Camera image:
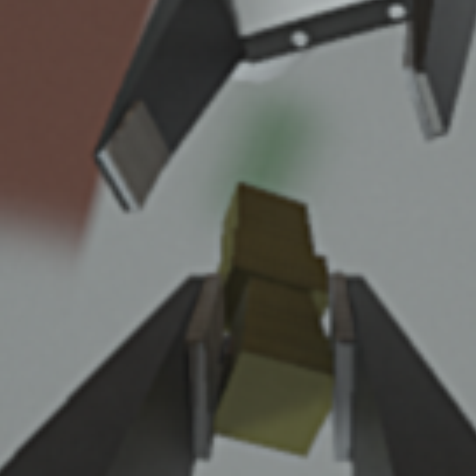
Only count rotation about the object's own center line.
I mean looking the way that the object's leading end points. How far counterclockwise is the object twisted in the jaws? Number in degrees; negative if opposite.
-21

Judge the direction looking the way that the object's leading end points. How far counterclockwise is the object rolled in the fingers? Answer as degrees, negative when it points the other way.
-21

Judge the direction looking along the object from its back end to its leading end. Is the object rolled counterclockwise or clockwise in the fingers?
Clockwise

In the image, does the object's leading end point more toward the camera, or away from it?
Away
